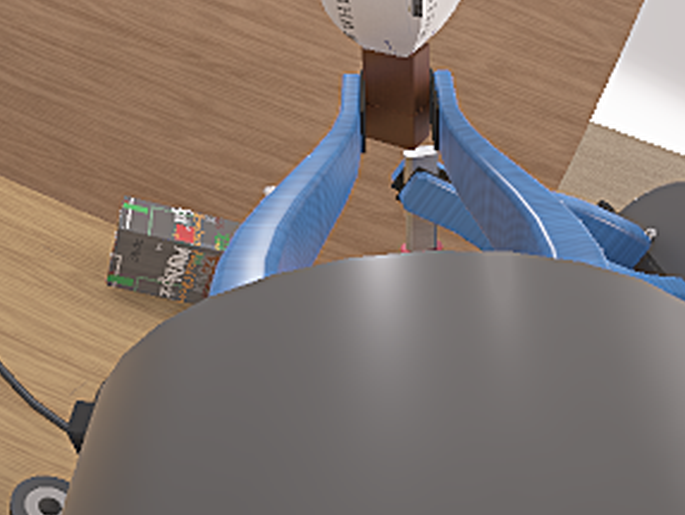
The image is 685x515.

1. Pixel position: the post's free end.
(420, 151)
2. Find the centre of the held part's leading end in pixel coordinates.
(397, 136)
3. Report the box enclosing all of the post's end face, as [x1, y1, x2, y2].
[403, 145, 437, 157]
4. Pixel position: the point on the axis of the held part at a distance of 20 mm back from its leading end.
(396, 58)
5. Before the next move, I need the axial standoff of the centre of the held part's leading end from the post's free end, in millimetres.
11.4
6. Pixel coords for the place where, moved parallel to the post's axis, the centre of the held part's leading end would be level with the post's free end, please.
(398, 177)
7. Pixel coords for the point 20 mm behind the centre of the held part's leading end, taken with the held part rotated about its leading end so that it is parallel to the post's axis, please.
(395, 57)
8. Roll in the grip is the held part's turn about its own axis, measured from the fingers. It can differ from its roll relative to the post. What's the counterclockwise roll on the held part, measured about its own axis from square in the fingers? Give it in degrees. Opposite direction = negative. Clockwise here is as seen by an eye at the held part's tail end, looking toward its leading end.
-31
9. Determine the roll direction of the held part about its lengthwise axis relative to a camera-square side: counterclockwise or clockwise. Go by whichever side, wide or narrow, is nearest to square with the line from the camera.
Clockwise
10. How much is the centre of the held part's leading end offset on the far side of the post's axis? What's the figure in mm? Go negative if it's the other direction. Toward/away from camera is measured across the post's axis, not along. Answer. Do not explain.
-11.3
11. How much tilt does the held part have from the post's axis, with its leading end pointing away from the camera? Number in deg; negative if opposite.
1
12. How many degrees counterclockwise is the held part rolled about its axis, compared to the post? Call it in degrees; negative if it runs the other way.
-44
